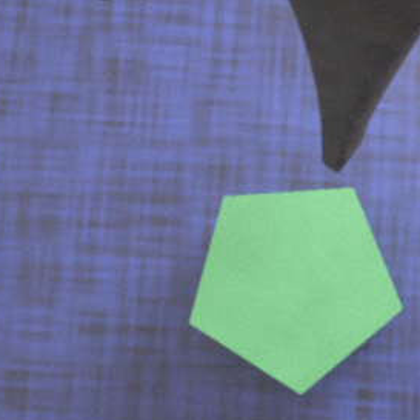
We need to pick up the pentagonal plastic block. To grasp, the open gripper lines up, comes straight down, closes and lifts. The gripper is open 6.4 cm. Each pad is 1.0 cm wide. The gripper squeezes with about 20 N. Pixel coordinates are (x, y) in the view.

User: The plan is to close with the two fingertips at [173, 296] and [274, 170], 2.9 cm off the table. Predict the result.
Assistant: It slips out as the fingers close.
